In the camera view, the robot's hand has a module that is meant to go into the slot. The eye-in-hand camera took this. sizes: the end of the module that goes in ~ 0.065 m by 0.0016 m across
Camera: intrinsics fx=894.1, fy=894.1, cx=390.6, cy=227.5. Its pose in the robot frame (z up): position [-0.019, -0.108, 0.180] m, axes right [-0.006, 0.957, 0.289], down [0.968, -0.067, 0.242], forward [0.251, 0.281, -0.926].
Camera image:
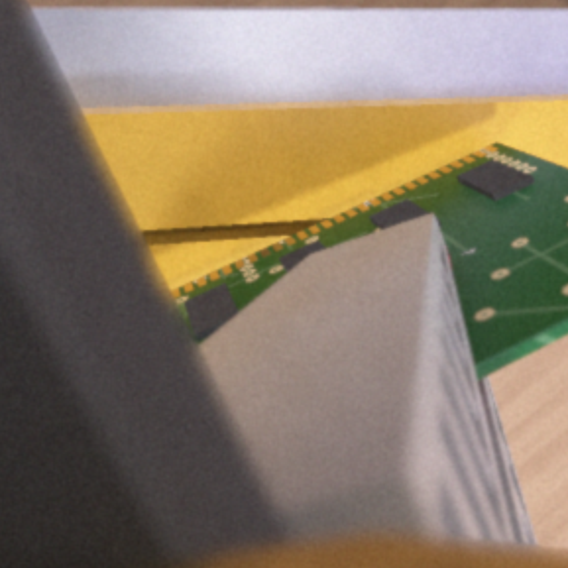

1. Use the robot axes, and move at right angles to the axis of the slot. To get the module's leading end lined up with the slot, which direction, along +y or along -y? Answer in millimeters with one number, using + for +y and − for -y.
1

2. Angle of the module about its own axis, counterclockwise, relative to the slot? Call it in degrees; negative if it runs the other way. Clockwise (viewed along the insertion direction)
21

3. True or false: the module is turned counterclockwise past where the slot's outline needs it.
True

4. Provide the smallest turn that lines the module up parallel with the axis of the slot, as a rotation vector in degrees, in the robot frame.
[1, 0, 0]

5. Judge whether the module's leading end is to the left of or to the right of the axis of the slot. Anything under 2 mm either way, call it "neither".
neither

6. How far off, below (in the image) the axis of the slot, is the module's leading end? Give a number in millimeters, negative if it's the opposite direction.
0

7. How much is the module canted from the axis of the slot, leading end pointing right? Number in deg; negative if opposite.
-1

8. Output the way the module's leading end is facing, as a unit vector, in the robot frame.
[0.00, -0.02, -1.00]

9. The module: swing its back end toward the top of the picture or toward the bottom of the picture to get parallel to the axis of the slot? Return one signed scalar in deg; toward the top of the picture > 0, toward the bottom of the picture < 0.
0

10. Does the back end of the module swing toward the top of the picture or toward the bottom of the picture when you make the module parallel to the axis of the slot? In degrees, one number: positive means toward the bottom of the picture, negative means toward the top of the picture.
0

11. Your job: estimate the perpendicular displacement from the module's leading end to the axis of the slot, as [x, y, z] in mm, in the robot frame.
[0.0, 1.3, 0.0]
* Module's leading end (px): [310, 232]
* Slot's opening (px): [314, 226]
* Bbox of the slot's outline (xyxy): [92, 206, 508, 249]
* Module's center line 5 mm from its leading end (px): [317, 240]
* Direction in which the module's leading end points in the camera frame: [-0.30, -0.24, 0.92]
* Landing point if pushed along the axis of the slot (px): [306, 227]
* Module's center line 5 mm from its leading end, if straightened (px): [317, 240]
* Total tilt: 1°
